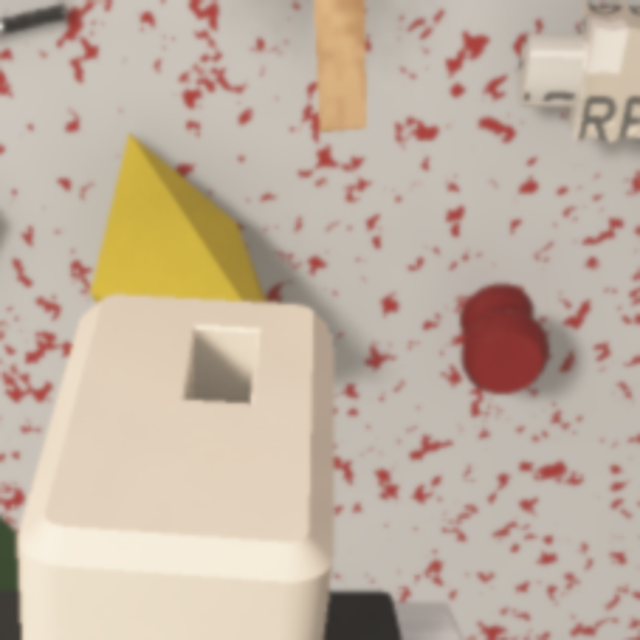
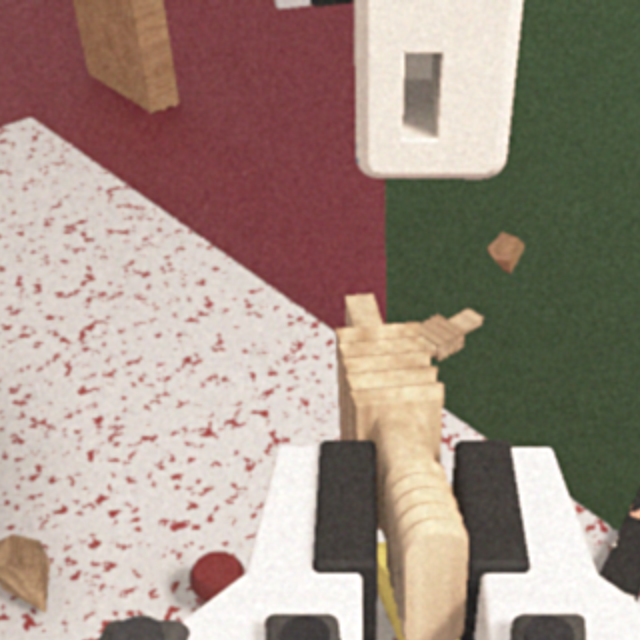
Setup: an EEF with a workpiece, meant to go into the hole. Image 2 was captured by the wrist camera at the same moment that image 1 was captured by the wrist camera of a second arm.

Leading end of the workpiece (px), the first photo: x=342, y=100
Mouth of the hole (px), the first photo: x=222, y=362
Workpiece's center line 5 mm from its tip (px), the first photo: x=341, y=43
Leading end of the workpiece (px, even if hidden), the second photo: x=359, y=327
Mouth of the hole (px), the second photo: x=421, y=98
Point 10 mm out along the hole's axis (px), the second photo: x=424, y=134
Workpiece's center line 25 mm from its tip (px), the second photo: x=385, y=419
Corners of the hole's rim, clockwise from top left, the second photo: x=404, y=53, x=441, y=53, x=437, y=139, x=401, y=139
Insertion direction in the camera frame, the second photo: [-0.01, -0.73, 0.69]
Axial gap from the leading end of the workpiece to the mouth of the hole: 10.0 mm
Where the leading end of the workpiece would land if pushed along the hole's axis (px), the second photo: x=360, y=287
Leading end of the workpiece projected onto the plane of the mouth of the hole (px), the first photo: x=330, y=214

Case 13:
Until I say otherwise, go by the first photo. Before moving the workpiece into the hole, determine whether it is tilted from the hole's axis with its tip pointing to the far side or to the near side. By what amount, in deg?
9.3° to the far side

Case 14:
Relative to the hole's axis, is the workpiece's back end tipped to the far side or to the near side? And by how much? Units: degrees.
9.3° to the near side

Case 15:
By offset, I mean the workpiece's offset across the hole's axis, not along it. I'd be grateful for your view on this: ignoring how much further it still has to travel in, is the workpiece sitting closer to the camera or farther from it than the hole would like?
farther

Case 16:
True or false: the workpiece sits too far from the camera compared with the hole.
True

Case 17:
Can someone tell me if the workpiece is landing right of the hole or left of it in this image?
It's landing right of it.

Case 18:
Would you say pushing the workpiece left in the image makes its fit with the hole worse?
No

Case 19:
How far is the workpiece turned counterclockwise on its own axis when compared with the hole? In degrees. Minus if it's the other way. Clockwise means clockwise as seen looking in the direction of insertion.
+0.5

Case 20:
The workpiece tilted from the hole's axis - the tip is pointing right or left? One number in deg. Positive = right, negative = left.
+7.9

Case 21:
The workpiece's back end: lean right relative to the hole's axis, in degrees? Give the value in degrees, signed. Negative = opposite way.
-7.9

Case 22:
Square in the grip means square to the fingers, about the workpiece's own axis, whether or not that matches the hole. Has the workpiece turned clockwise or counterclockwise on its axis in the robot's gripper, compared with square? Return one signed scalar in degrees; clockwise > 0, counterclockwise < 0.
-1.2

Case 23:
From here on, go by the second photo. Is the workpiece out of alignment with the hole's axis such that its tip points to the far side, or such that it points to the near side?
Far side

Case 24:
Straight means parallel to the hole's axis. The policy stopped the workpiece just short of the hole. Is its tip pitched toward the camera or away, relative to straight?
Its tip is pitched away from the camera.

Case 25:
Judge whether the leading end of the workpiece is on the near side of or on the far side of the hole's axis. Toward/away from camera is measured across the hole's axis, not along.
Far side
